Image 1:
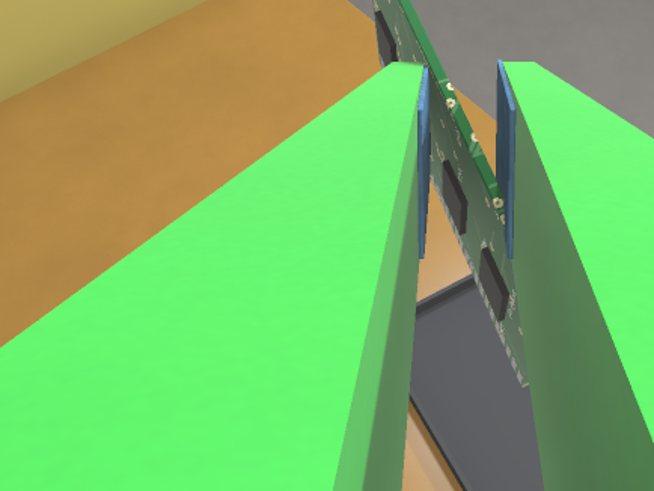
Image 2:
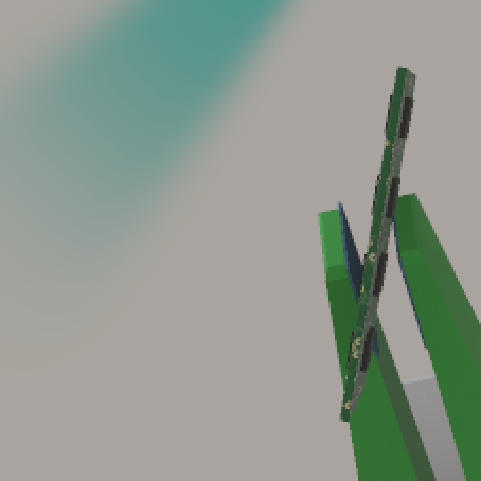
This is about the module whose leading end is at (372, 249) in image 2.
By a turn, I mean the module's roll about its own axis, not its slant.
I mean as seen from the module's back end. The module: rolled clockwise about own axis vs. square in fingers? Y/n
no
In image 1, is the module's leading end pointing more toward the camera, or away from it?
away
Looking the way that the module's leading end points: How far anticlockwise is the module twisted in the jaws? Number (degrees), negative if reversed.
22
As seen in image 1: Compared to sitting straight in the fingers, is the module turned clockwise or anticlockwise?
anticlockwise
